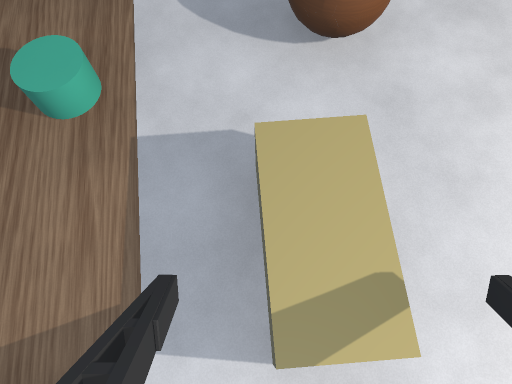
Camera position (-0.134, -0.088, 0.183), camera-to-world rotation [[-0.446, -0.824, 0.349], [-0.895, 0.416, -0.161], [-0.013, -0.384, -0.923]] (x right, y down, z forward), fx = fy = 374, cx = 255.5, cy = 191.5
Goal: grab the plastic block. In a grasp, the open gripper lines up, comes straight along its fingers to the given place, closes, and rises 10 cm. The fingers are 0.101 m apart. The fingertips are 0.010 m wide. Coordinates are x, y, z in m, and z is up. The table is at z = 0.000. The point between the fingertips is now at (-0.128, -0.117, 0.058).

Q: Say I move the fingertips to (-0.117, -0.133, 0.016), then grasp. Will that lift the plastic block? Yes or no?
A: Yes

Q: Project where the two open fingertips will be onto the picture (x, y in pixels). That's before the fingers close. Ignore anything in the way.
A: (221, 262) and (447, 262)
